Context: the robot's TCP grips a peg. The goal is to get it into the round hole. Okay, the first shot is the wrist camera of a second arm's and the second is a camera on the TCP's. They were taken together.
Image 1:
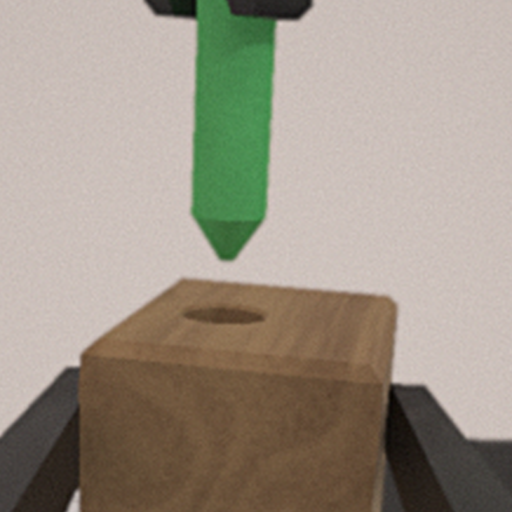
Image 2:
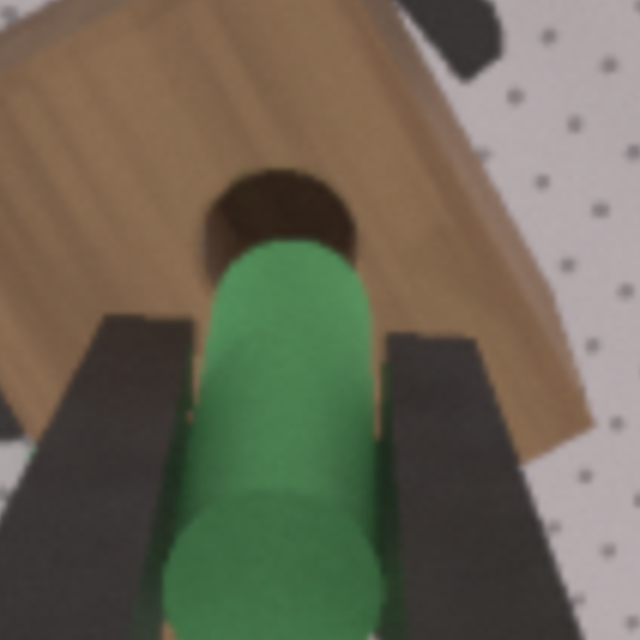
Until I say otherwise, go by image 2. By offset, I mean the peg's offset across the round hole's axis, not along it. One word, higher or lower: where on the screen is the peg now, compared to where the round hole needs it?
lower
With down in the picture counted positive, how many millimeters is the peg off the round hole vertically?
1.4 mm
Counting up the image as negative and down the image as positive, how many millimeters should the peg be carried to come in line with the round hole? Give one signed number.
-1.4 mm
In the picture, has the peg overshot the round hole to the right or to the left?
It has overshot to the right.
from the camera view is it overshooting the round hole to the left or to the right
to the right
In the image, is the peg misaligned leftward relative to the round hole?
No
